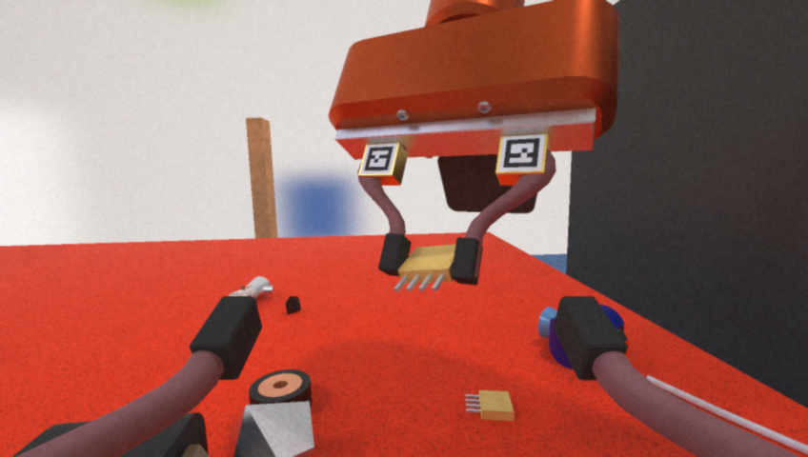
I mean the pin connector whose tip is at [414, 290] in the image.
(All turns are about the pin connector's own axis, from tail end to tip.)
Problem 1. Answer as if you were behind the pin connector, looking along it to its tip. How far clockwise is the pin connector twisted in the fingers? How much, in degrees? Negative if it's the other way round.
9
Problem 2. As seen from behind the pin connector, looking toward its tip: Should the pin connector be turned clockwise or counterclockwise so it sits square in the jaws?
counterclockwise
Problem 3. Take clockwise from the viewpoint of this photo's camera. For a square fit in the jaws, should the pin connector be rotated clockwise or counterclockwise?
clockwise
